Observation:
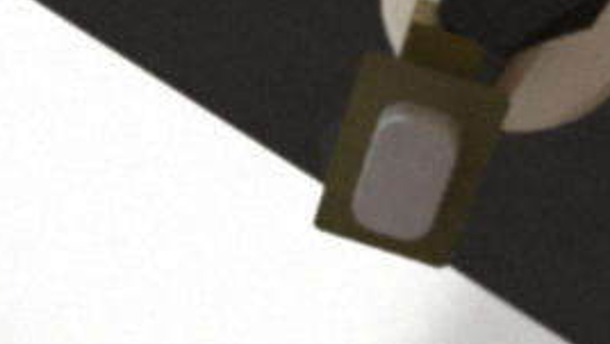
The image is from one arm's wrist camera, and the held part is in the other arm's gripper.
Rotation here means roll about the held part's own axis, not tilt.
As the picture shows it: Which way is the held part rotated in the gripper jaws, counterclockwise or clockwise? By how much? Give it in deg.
12° counterclockwise

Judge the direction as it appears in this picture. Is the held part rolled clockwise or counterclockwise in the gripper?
counterclockwise

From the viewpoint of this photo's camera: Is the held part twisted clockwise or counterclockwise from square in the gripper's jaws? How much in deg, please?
12° counterclockwise

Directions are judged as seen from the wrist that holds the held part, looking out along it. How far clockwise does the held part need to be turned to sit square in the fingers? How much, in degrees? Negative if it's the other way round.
-12
